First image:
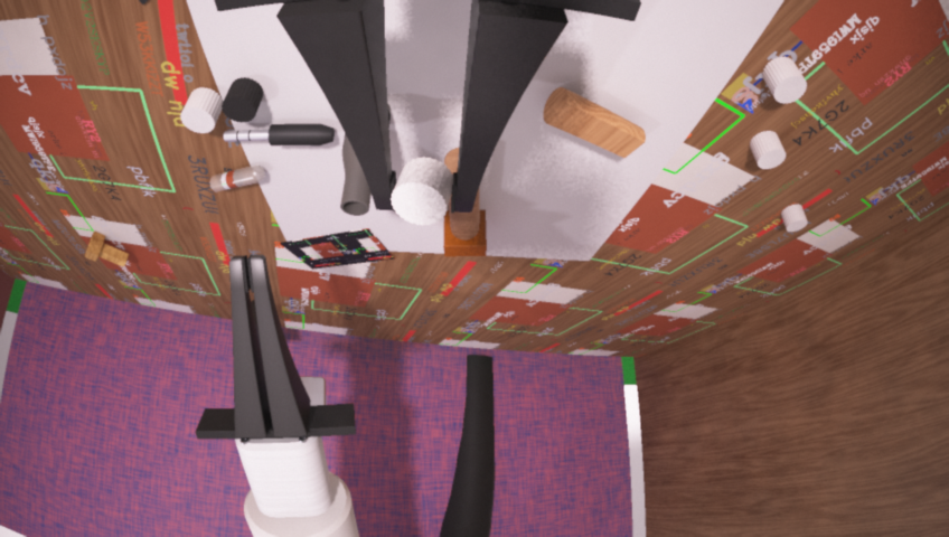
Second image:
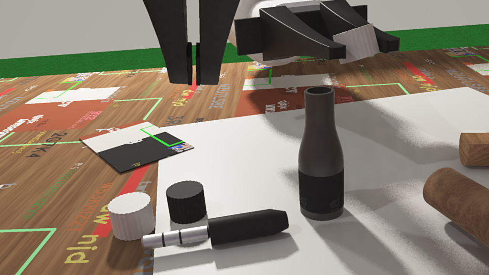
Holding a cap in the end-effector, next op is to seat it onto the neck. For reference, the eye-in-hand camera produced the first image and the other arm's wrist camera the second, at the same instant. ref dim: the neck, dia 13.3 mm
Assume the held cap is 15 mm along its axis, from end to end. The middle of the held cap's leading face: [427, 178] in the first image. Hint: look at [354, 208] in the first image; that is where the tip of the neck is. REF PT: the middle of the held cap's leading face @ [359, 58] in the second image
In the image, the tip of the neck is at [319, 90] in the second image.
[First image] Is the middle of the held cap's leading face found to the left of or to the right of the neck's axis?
right

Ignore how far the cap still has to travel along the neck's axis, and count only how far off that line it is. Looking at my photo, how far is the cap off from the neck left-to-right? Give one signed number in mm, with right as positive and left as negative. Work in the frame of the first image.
+28.6 mm
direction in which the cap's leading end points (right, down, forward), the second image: [0.31, 0.94, 0.17]

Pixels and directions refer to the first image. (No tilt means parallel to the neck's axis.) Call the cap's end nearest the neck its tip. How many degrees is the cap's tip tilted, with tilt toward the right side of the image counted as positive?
12°

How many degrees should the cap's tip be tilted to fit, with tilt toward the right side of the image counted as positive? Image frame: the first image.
-12°

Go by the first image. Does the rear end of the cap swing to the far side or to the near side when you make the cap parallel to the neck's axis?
far side
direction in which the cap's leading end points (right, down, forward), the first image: [0.15, -0.76, 0.64]
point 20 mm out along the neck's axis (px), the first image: [349, 248]
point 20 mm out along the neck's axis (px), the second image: [318, 45]
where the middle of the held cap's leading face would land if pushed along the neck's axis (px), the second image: [359, 67]
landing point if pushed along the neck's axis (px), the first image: [428, 169]
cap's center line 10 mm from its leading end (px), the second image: [354, 38]

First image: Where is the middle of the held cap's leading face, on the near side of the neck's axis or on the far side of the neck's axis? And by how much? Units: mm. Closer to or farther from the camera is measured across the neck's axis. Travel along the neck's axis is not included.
near side, 33.8 mm

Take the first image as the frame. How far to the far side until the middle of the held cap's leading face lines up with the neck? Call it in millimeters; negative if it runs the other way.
33.8
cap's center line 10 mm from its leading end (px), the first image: [421, 195]

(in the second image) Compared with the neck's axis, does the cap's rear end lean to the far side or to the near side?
far side

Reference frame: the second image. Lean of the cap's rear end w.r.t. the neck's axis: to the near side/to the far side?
far side
